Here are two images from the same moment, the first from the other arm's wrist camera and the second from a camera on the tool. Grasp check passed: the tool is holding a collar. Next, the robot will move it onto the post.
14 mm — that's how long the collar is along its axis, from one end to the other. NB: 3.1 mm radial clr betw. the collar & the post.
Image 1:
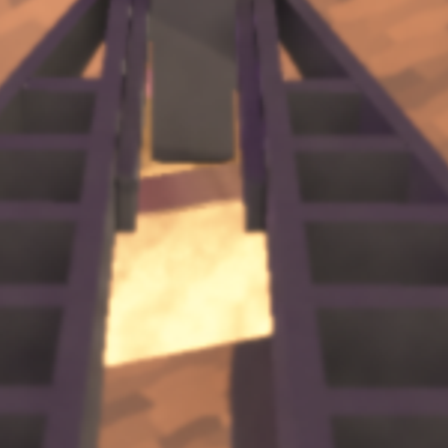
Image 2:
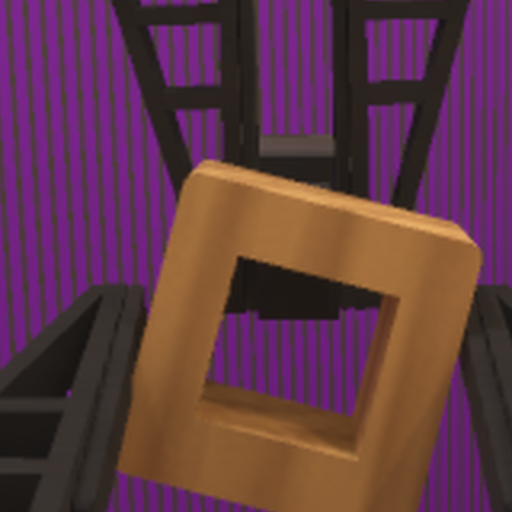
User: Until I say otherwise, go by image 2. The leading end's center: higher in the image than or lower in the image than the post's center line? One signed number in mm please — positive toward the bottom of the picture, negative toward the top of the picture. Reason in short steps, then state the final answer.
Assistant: Leading end at (298, 324), post at (298, 281)
Gap along the axis ≈ 0.1 mm
Pushed straight on, it lands at (298, 324)
Its miss has a component of 42.8 px toward the bottom of the picture
Scale that way ≈ 11.06 px/mm
Offset = 42.8 / 11.06 = 3.9 mm
Final answer: 3.9
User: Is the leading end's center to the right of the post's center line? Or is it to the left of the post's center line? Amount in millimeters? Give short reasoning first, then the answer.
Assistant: Leading end at (298, 324), post at (298, 281)
Gap along the axis ≈ 0.1 mm
Pushed straight on, it lands at (298, 324)
Its miss has a component of 0.6 px to the left
Scale that way ≈ 11.03 px/mm
Offset = 0.6 / 11.03 = 0.1 mm
Final answer: Left, 0.1 mm
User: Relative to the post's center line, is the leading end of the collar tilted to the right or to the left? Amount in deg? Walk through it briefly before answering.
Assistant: Leading end at (298, 324)
10 mm back along its center line: (297, 348)
If it were straight, that would be at (297, 348)
The difference has a component of 0.0 px to the left
At about 12.01 px/mm, that's 0.0 / 12.01 = 0.0 mm
Its tail end leans asin(0.0 / 10) = 0° that way
Final answer: 0°
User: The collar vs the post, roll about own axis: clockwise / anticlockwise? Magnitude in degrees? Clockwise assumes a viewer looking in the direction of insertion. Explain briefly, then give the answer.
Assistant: Across its leading end, its midline runs from (164, 290) to (431, 359)
Matched to the post, that would run from (160, 324) to (435, 324)
So it's rolled about 14° clockwise
Final answer: Clockwise, 14°
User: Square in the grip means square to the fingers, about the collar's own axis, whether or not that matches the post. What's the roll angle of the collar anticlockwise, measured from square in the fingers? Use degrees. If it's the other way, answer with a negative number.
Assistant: -14
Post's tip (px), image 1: (191, 148)
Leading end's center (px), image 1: (189, 128)
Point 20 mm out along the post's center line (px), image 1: (190, 340)
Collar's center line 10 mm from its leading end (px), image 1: (189, 222)
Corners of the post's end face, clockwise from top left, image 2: (270, 252), (327, 252), (327, 310), (270, 310)
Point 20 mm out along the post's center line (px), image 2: (298, 325)
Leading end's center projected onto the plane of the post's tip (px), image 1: (189, 126)
